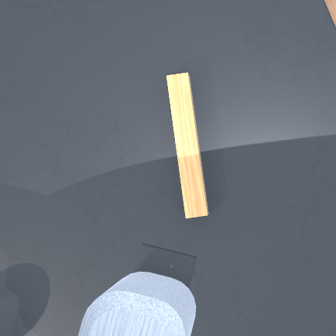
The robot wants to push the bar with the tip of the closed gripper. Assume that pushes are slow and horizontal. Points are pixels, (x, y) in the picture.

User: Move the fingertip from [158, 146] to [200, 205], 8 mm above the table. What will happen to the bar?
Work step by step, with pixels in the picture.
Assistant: In the picture, it goes mostly down.
The center of mass is at [187, 145].
The push's line passes left of the center of mass.
Pushing down, left of the center of mass, turns it counterclockwise.
Answer: It slides, and turns counterclockwise by about 15° (seen from above).
